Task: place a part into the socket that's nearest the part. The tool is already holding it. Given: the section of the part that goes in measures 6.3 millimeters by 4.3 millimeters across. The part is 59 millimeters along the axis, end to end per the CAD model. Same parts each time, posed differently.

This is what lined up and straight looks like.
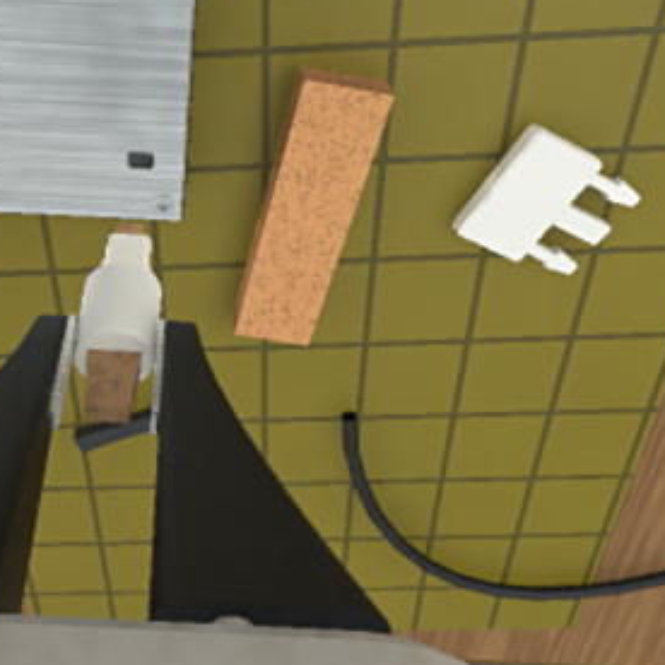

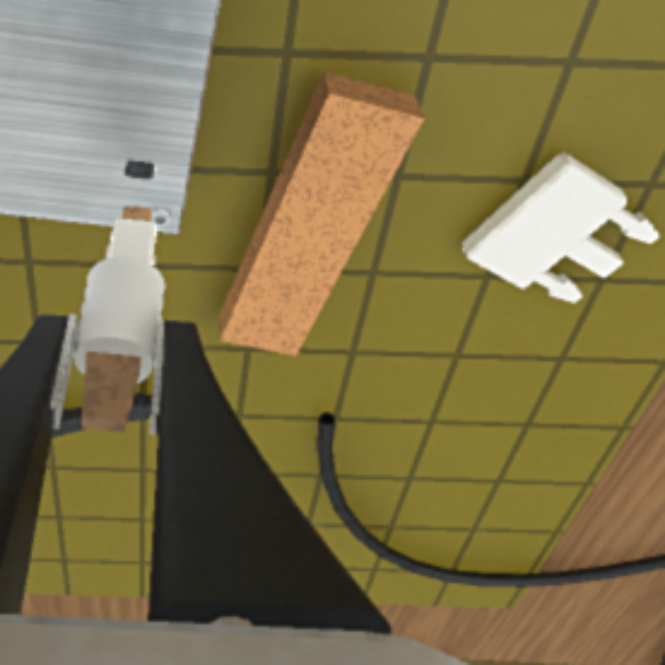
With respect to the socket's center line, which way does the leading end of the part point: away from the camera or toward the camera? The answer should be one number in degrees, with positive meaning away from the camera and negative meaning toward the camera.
0
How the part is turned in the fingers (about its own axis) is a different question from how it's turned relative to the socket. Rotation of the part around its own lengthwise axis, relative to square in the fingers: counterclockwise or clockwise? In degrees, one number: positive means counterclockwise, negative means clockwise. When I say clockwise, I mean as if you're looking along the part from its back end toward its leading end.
-2
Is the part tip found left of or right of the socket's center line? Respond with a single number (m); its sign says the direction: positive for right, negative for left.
0.000
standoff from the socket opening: 0.014 m

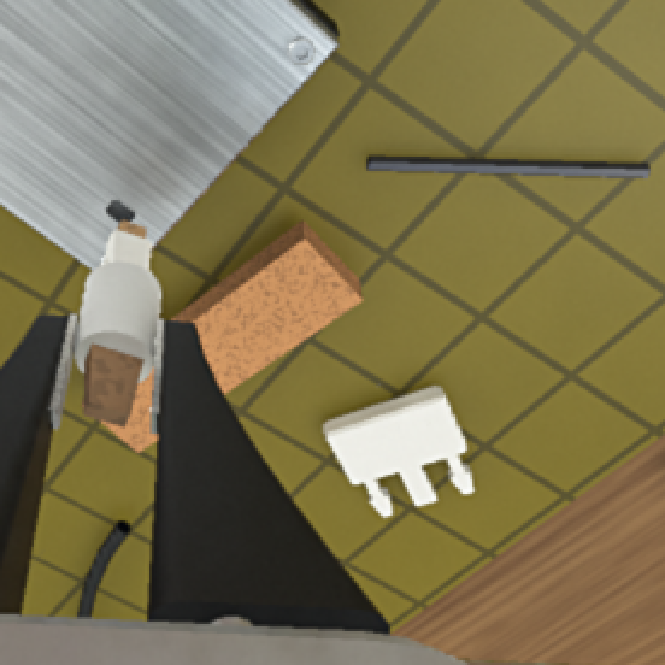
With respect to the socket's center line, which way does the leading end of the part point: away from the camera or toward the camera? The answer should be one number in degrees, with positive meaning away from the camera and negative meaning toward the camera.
-2
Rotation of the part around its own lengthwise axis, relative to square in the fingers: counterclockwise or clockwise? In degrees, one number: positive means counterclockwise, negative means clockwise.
-18
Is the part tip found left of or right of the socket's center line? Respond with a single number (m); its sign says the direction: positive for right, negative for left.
+0.004
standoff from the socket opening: 0.011 m

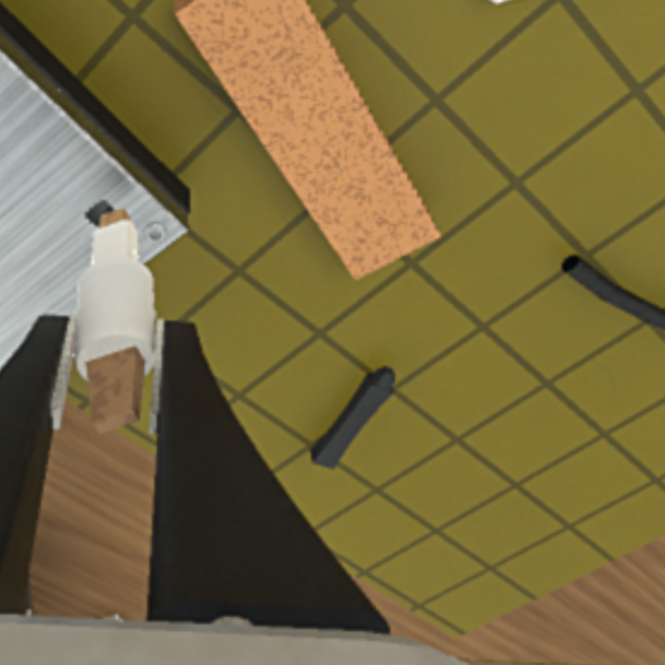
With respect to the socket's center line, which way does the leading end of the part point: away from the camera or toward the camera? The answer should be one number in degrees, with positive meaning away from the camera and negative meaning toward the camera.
-3
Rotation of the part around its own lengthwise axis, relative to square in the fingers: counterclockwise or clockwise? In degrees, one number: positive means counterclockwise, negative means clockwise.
+24
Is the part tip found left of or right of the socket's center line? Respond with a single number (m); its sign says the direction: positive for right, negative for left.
+0.004
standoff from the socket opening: 0.008 m

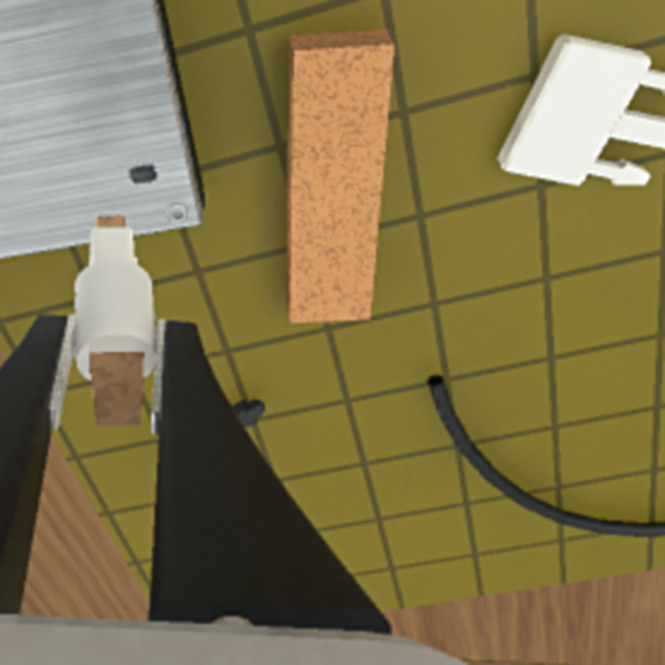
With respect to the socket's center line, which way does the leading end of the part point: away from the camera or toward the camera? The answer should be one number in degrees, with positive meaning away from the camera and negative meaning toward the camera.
-1
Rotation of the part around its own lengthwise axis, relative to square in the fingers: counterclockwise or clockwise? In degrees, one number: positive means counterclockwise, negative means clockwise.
0
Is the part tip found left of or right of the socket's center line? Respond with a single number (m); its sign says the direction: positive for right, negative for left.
-0.006
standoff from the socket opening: 0.027 m

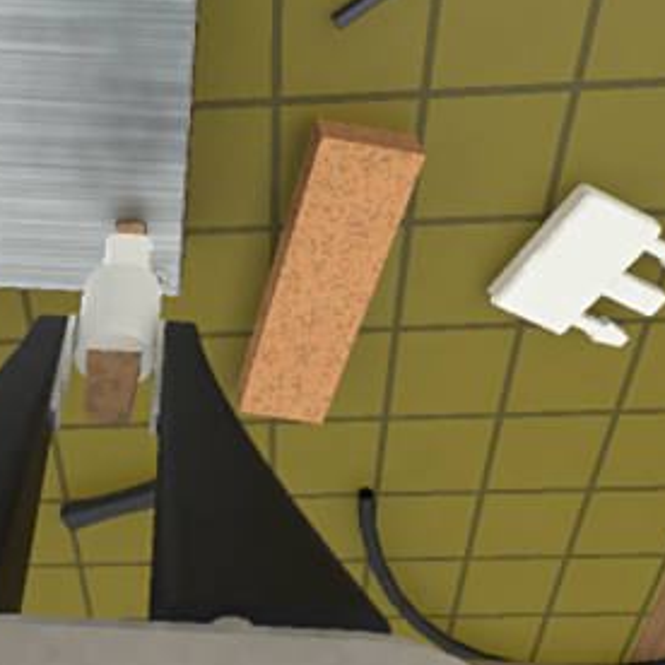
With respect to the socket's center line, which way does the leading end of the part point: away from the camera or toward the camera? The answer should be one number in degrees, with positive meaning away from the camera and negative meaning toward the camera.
0
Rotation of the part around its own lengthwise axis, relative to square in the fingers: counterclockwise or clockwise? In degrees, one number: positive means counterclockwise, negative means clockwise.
0
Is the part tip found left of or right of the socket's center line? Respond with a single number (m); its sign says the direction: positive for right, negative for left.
0.000
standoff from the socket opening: 0.000 m

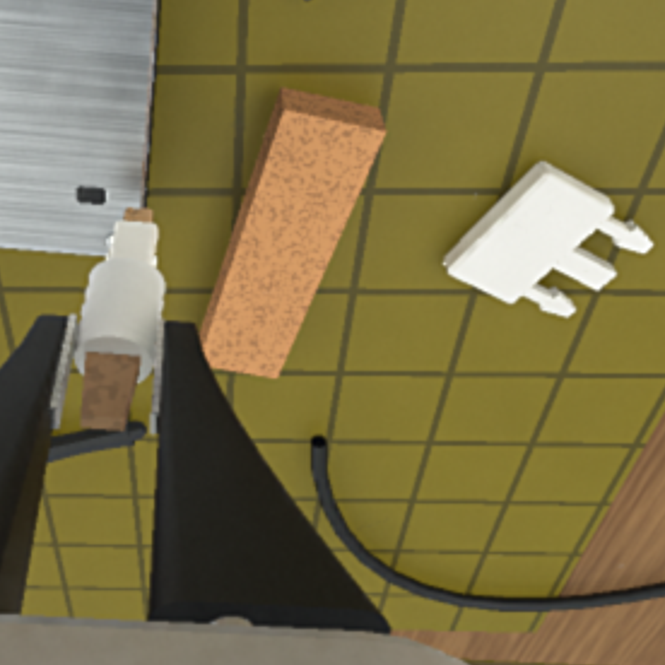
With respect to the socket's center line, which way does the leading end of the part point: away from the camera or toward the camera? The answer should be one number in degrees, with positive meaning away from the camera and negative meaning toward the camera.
0
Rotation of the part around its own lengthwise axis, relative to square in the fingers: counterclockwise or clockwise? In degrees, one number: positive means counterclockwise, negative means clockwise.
0
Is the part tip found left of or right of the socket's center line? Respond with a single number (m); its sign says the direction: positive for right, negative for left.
+0.011
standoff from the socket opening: 0.006 m

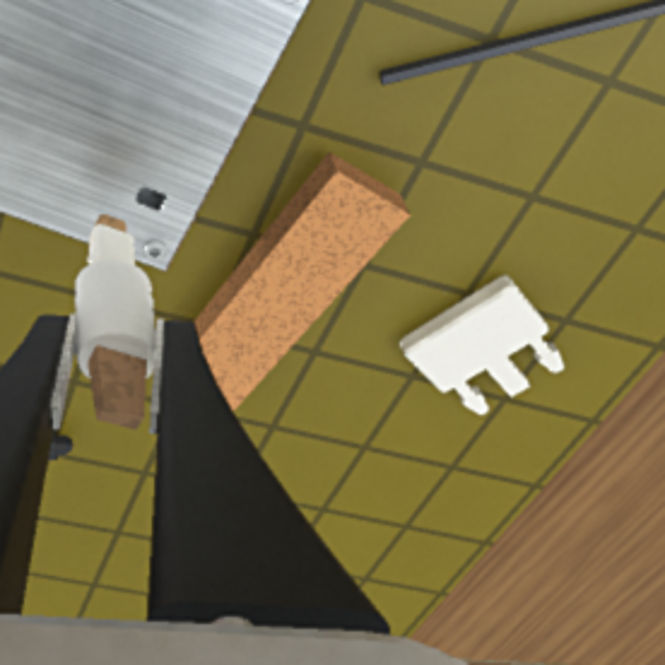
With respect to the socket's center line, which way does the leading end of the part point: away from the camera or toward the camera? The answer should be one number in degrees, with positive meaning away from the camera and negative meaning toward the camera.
-1
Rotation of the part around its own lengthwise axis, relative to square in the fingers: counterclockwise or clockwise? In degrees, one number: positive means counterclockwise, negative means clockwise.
-23
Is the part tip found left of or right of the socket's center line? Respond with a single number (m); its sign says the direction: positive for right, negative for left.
-0.009
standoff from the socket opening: 0.011 m
